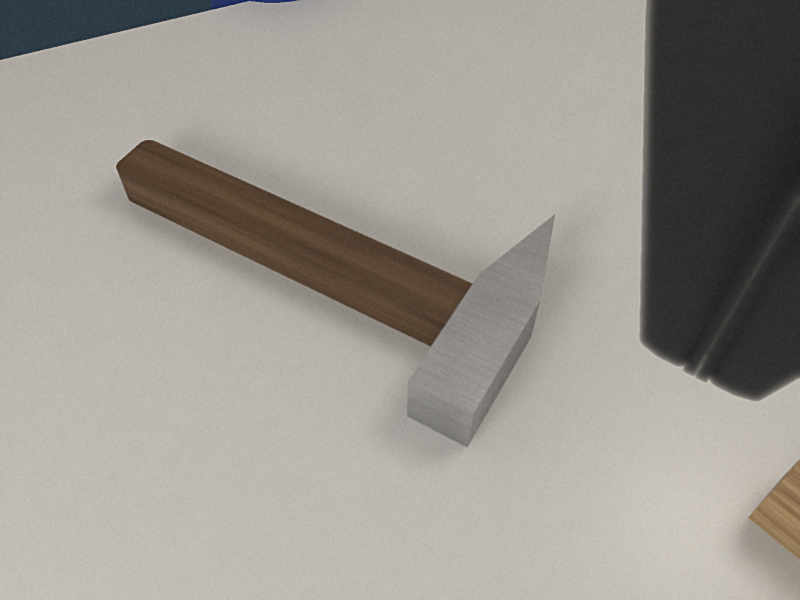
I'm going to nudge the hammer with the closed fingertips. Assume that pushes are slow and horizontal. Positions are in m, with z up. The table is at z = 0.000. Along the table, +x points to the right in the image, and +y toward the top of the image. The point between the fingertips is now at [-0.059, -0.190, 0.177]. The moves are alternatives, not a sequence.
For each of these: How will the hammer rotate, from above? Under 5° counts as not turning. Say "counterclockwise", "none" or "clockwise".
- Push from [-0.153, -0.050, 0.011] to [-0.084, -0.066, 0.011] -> clockwise
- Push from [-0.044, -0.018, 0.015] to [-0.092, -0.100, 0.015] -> counterclockwise
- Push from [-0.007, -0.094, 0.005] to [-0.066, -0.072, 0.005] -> none
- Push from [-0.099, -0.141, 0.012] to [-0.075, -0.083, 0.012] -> none
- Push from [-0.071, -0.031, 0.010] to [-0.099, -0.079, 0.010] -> counterclockwise
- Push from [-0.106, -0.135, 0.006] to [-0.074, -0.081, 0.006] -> none
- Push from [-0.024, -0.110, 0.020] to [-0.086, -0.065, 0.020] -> clockwise
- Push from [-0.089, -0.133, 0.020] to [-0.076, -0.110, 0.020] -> none
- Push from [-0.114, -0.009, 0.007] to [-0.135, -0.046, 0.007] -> counterclockwise
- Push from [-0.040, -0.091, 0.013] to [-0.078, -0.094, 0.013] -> clockwise
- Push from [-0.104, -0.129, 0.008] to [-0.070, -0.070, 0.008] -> none
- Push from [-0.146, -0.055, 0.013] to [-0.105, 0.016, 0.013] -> clockwise
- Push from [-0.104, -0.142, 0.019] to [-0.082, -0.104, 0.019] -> none
